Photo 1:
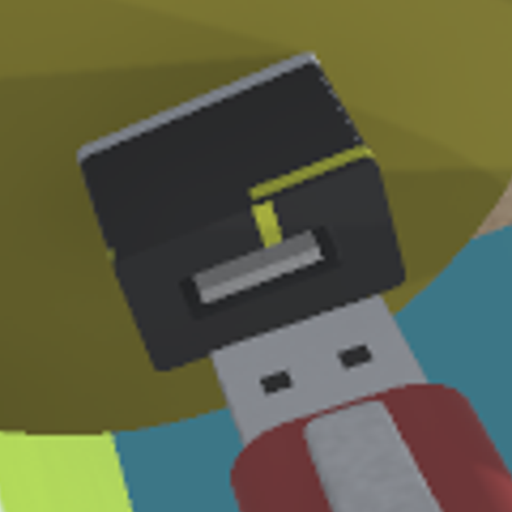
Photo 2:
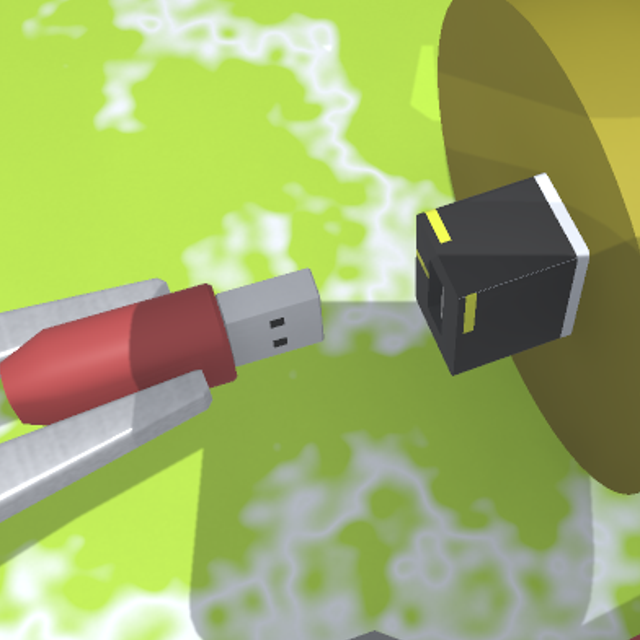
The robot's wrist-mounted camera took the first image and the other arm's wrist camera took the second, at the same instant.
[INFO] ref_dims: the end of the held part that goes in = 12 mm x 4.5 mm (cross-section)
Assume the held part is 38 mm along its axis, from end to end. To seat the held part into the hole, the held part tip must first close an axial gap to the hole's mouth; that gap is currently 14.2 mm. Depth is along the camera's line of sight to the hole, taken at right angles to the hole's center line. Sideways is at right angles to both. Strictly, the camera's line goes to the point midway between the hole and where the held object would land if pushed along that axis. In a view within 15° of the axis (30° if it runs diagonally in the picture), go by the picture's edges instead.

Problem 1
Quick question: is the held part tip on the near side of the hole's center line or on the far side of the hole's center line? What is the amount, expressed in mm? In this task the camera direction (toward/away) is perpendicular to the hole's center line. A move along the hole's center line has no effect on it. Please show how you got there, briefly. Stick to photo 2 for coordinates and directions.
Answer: Photo 2: tip at (317, 304), hole at (435, 298)
Photo 1: tip at (299, 344), hole at (260, 273)
Let g be the gap along the axis, d the offset away from photo 2's camera, and s the offset downward in photo 2
s ≈ -4.0 mm
In photo 2 it looks 14.3 mm out along the axis: 0.98 g + 0.21 d = 14.3
In photo 1 it looks 0.5 mm across the axis (right is positive): -0.84 d - 0.54 s = 0.5
Solving: g = 14.2 mm, d = 2.0 mm
Answer: Far side, 2.0 mm

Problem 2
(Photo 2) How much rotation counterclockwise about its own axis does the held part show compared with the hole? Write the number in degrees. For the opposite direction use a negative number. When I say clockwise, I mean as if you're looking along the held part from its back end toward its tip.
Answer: -2

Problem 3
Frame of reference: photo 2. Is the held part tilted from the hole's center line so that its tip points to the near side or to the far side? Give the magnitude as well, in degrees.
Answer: Near side, 1°

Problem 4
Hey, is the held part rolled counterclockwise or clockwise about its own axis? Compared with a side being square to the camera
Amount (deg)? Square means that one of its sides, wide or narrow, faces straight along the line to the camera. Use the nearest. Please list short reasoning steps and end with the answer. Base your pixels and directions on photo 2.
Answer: Across its tip, its midline runs from (312, 290) to (322, 319)
Square to the camera, that would run from (312, 287) to (322, 322)
So it's rolled about 28° counterclockwise
Answer: Counterclockwise, 28°

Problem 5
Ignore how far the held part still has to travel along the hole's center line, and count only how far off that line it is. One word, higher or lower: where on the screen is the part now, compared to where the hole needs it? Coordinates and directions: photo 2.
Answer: higher

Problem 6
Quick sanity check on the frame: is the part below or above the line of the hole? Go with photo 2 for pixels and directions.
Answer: Above

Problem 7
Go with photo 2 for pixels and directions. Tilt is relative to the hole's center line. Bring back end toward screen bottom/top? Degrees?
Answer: Toward screen bottom, 2°

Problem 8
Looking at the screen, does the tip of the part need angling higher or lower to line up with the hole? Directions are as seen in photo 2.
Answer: Higher
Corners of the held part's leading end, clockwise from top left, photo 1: (209, 350), (379, 292), (390, 338), (223, 394)
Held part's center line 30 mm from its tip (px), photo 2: (80, 373)
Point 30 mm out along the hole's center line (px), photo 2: (207, 376)
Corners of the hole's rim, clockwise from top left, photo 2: (429, 257), (443, 288), (441, 336), (427, 307)
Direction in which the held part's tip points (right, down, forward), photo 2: [0.94, -0.28, 0.17]
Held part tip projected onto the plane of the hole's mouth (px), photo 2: (422, 269)
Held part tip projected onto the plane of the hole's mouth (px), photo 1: (249, 232)
